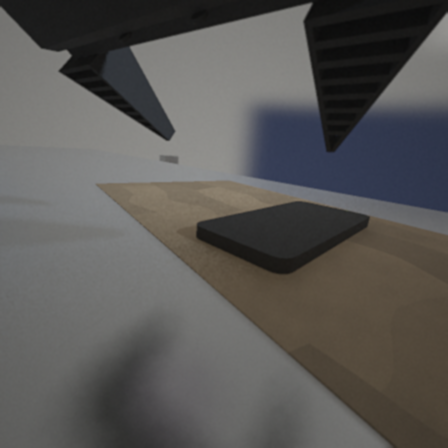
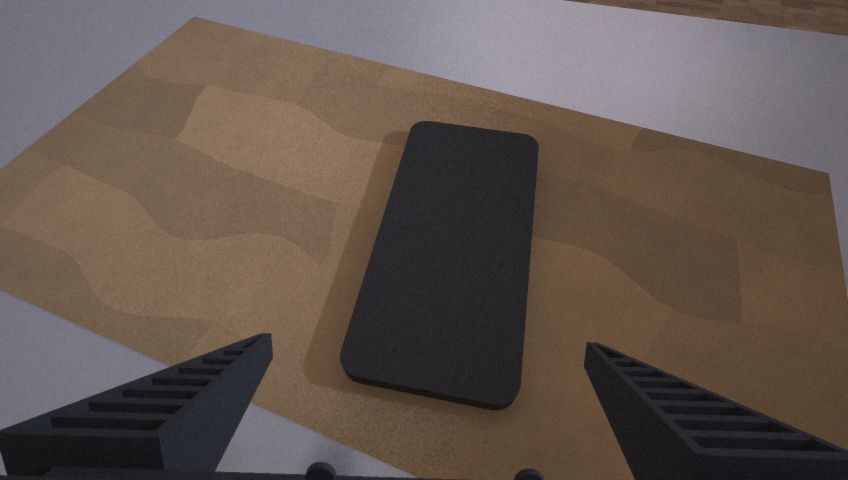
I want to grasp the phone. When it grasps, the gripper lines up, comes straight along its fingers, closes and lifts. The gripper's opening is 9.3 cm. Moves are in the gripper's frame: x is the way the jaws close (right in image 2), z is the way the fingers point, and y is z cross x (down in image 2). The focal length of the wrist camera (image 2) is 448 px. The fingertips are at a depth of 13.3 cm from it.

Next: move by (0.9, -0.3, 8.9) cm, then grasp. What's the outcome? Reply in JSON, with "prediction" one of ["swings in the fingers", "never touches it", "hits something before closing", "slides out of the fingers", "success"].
{"prediction": "slides out of the fingers"}

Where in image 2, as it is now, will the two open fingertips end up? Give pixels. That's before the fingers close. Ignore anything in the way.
(352, 249) and (543, 254)

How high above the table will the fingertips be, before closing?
1.2 cm

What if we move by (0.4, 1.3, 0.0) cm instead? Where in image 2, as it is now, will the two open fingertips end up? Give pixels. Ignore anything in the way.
(288, 384) and (593, 393)

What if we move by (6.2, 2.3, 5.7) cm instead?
(464, 332) and (680, 338)
